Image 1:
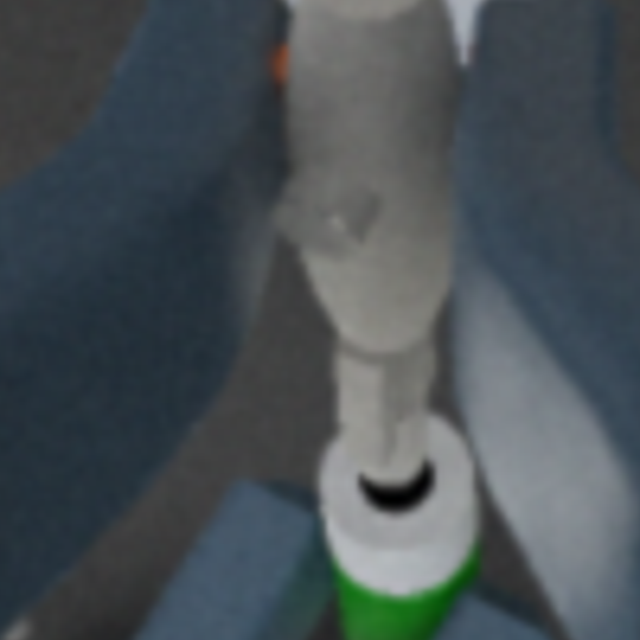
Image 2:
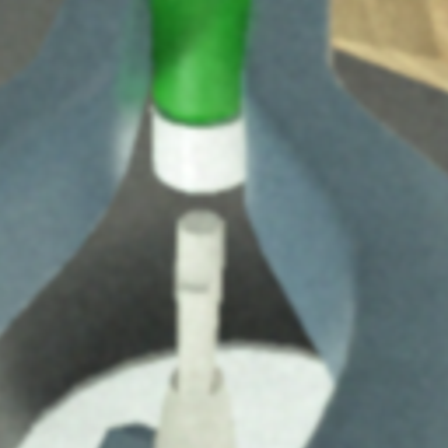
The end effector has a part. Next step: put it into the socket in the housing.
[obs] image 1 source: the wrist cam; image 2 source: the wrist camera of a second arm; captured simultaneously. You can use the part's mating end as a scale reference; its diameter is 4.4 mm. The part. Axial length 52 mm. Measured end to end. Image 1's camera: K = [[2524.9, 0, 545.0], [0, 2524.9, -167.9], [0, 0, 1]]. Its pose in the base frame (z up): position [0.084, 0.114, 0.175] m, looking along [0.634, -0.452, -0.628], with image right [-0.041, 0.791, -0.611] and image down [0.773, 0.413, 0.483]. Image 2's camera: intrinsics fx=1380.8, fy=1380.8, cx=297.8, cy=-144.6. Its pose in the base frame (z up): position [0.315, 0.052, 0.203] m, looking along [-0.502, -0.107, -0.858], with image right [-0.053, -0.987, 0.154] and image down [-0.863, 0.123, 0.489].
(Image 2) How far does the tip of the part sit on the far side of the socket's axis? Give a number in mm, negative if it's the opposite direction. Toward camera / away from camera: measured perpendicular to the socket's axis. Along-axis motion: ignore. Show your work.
Image 2: leading end at (200, 223), socket at (205, 163)
Image 1: leading end at (390, 452), socket at (397, 478)
Let g be the gap along the axis, d the offset away from image 2's camera, and s the offset to the right in image 2
s ≈ -0.6 mm
In image 2 it looks 5.8 mm out along the axis: 0.85 g - 0.52 d = 5.8
In image 1 it looks 1.6 mm out along the axis: 0.42 g + 0.67 d + 0.61 s = 1.6
Solving: g = 6.2 mm, d = -1.0 mm
Final answer: -1.0

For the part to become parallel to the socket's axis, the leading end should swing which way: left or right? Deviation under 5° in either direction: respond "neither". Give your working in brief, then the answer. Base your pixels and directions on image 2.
Leading end at (200, 223)
20 mm back along its center line: (197, 386)
If it were straight, that would be at (204, 386)
The difference has a component of 7.0 px left
At about 9.55 px/mm, that's 7.0 / 9.55 = 0.7 mm
Its tail end leans asin(0.7 / 20) = 2° that way, so its leading end points right
Final answer: neither

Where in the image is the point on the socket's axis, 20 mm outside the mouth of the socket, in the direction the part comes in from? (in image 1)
(379, 329)

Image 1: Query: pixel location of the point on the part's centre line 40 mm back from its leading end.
(375, 107)

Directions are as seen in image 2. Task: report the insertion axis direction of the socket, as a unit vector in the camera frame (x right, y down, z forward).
[0.00, -0.95, -0.32]

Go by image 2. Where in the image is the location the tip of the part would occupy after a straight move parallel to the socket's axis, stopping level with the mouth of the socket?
(199, 168)

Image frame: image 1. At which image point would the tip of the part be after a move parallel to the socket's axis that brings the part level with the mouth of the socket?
(395, 495)

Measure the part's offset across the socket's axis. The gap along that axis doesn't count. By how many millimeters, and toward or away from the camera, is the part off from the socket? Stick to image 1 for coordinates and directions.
1.1 mm toward the camera.

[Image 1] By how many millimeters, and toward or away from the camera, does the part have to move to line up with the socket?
1.1 mm away from the camera.

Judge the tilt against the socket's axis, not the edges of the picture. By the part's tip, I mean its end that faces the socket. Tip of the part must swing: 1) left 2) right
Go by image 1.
2
